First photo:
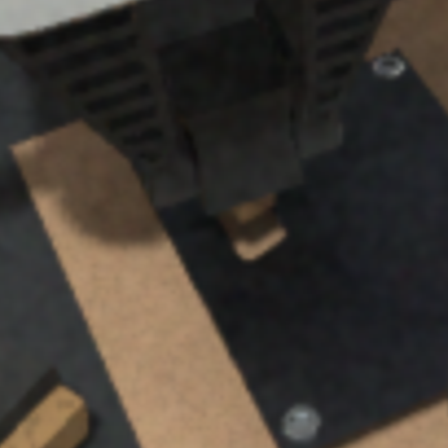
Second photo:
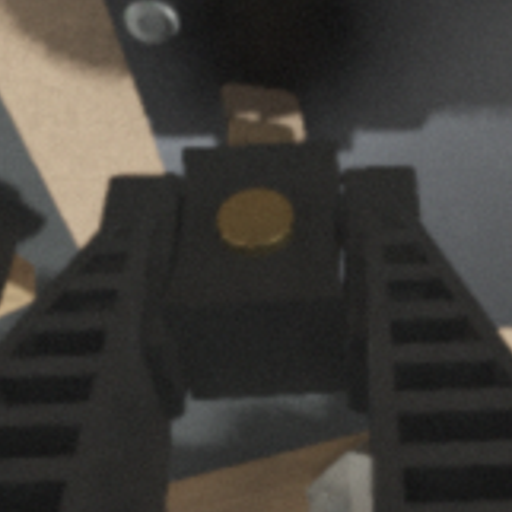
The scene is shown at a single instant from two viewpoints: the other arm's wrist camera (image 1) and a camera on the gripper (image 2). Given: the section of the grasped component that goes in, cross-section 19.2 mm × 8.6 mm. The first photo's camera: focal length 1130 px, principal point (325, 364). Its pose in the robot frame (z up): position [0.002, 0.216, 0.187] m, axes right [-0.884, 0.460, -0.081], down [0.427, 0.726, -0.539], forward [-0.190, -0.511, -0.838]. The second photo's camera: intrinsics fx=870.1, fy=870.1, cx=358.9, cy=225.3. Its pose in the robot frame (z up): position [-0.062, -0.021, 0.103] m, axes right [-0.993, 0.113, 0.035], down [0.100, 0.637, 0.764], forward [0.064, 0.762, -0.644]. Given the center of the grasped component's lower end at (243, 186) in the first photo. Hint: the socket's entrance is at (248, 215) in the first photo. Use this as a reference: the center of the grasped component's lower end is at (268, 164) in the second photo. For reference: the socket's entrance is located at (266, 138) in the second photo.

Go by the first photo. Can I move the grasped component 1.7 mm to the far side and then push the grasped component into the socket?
Not yet. That move goes the wrong way. Twist the grasped component 3 degrees counterclockwise, as seen from its back end. Shift the grasped component 1.7 mm to the near side. Then guide it straight in.
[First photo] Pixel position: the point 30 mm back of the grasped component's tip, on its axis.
(221, 71)
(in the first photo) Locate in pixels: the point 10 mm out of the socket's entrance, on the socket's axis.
(241, 182)
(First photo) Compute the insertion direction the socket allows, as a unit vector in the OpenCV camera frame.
[0.08, 0.54, 0.84]
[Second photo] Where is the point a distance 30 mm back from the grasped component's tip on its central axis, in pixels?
(263, 343)
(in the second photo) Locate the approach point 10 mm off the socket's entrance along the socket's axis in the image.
(264, 188)
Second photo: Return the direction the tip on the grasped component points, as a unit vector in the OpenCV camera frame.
[-0.05, -0.75, 0.66]
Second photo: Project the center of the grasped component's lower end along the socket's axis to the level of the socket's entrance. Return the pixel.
(270, 130)
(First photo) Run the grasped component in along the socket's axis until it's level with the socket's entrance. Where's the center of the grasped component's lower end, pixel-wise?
(248, 209)
